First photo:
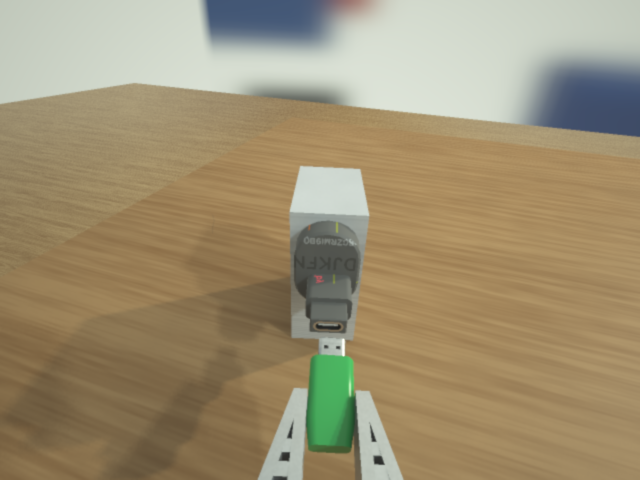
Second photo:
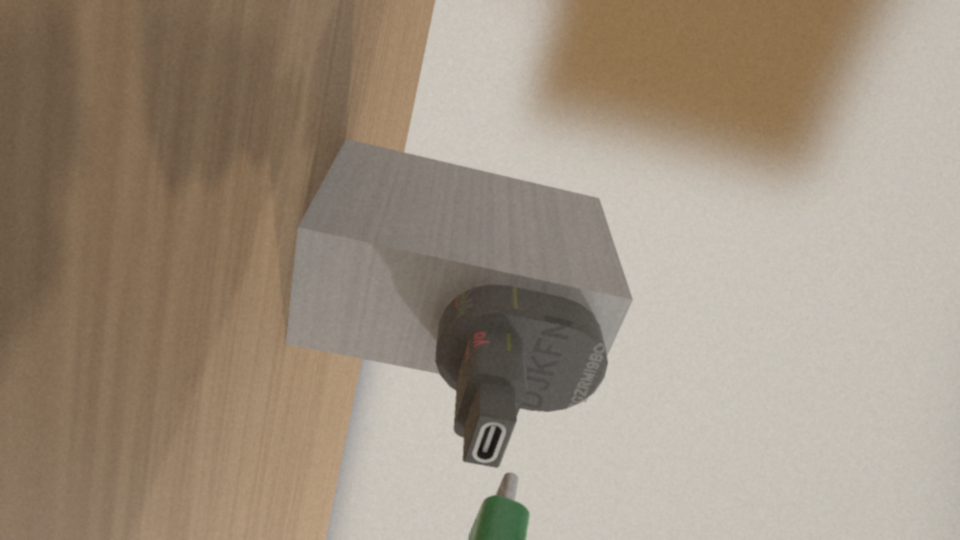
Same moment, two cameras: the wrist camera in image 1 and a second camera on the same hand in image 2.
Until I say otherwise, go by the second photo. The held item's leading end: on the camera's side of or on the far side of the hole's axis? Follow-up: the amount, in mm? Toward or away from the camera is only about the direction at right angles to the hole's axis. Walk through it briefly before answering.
The second photo: tip at [506, 488], hole at [489, 442]
The first photo: tip at [332, 339], hole at [328, 326]
Let g be the gap along the axis, d the offset away from the second photo's camera, and s the offset to the right in the second photo
s ≈ 2.8 mm
In the second photo it looks 7.2 mm out along the axis: 0.74 g + 0.68 d - 0.01 s = 7.2
In the first photo it looks 1.2 mm across the axis (right is positive): 0.98 d - 0.22 s = 1.2
Solving: g = 8.1 mm, d = 1.9 mm
=> Far side, 1.9 mm
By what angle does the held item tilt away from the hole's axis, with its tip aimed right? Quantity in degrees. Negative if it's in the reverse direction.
10
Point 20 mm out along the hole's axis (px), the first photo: [327, 379]
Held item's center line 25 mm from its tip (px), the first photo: [330, 427]
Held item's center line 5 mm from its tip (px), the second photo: [501, 512]
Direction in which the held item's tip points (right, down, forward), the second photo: [0.19, -0.48, 0.86]
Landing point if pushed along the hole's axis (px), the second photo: [505, 450]
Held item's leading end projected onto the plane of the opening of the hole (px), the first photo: [332, 319]
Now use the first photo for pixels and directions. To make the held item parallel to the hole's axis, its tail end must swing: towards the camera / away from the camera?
Towards
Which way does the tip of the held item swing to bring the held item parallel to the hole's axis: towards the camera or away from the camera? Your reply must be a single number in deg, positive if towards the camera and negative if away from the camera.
-11
